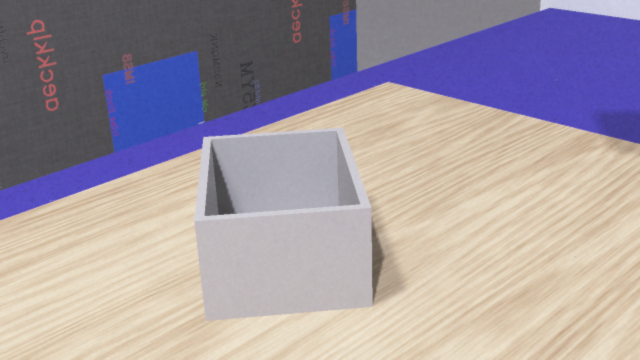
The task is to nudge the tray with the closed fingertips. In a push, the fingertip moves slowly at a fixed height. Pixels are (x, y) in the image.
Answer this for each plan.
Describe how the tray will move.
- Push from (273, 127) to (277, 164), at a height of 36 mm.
It slides along with almost no turn.
